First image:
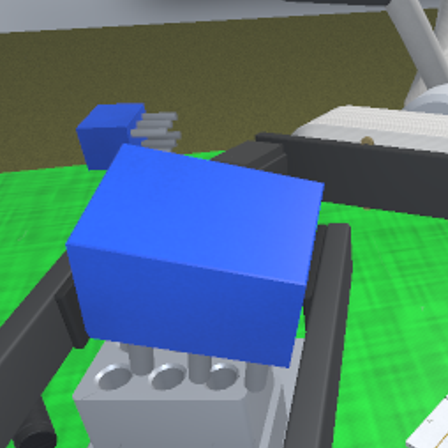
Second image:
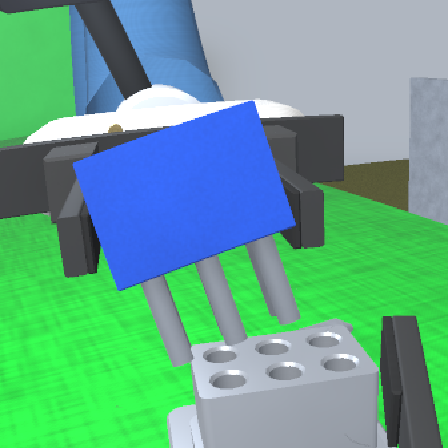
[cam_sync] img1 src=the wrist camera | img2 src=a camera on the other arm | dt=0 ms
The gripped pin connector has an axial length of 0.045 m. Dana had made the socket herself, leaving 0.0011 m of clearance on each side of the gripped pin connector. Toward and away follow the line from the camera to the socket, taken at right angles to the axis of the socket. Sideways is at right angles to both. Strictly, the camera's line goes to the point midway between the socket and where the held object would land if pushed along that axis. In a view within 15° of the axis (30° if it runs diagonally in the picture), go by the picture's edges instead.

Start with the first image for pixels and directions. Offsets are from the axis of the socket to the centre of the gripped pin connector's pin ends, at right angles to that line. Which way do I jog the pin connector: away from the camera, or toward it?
away
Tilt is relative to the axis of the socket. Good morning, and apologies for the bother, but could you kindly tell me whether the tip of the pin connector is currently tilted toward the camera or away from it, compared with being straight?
Away
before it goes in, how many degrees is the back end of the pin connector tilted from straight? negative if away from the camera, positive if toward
+19°
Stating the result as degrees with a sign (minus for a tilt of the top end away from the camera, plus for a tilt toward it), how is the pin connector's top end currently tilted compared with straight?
+19°
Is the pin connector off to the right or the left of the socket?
It's off to the right.
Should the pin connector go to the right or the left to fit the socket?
It should go to the left.
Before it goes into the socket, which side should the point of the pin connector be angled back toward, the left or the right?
It should be angled back toward the right.
